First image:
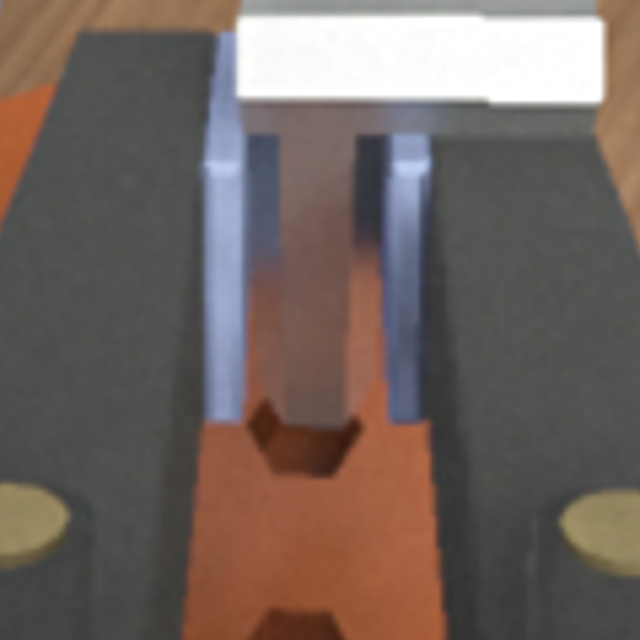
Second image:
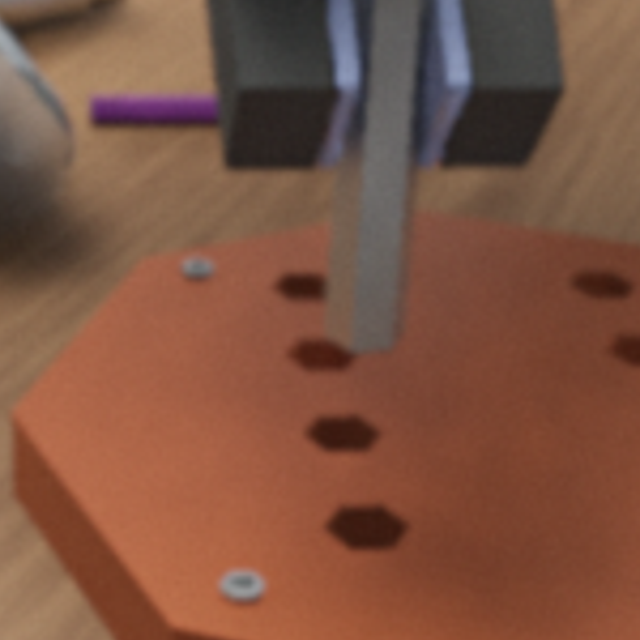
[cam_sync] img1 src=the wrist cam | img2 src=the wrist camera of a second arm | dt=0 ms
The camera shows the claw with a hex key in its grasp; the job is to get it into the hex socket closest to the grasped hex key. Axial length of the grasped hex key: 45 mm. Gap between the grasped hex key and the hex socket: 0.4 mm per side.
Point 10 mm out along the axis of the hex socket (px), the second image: x=373, y=439
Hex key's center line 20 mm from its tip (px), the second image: x=378, y=143
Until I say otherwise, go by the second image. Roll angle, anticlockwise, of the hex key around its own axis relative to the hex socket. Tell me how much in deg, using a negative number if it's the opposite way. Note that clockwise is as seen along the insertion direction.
1
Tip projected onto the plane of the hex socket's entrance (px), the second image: x=352, y=501
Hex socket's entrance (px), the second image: x=366, y=526
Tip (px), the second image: x=364, y=338
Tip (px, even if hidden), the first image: x=315, y=379
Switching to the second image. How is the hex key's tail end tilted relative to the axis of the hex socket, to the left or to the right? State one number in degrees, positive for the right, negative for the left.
0
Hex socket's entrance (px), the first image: x=305, y=427
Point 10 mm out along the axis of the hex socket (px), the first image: x=305, y=370
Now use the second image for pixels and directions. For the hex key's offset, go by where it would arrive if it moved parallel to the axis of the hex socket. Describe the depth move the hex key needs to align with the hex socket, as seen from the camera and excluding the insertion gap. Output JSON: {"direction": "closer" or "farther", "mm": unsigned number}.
{"direction": "closer", "mm": 4.1}
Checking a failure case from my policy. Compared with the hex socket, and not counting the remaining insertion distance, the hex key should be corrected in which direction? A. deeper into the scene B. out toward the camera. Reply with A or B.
B
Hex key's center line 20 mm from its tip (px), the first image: x=315, y=240
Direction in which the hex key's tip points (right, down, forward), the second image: [-0.05, 0.91, 0.42]
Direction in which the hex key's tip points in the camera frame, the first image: [0.01, 0.59, 0.81]
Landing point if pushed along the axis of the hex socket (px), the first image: x=314, y=485
